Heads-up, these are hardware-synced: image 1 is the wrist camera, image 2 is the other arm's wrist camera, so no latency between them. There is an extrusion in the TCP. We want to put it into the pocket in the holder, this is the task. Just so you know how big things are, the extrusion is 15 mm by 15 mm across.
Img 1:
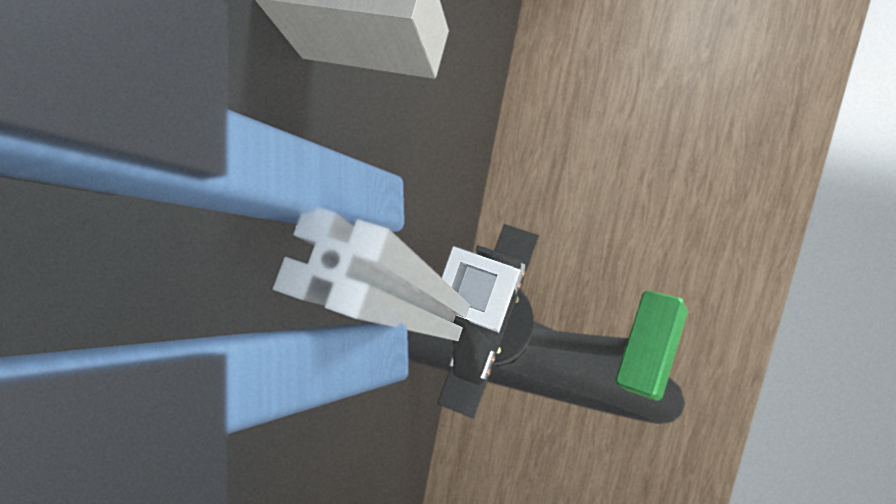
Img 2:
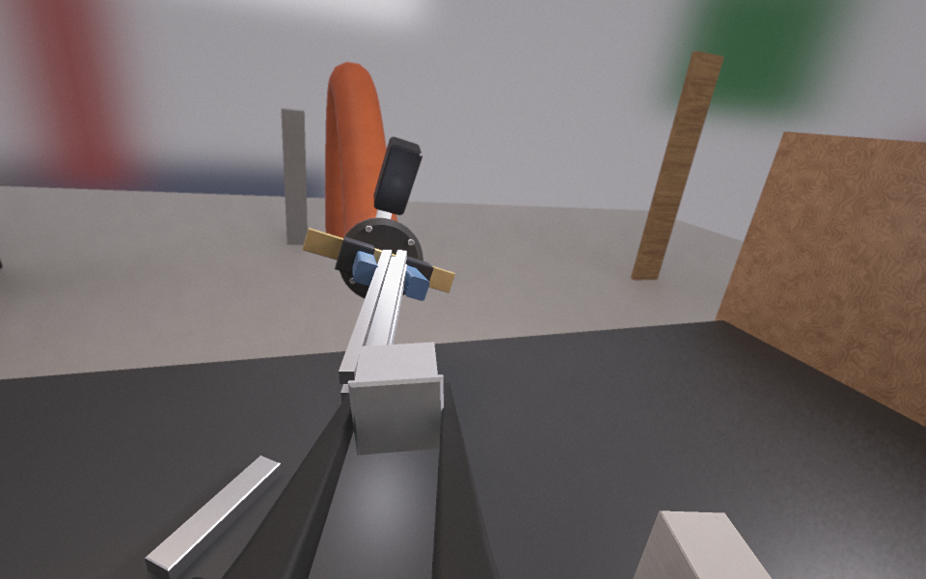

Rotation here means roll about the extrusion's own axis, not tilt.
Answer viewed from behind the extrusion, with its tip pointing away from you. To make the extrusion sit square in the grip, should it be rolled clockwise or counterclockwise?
Counterclockwise
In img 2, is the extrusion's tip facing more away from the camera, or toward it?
Toward
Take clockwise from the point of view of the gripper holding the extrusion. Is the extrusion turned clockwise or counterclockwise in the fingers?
Clockwise
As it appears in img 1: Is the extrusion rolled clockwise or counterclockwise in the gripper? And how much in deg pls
Clockwise, 20°
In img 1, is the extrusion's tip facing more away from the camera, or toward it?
Away
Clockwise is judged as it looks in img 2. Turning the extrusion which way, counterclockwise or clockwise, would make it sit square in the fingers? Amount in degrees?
Clockwise, 20°
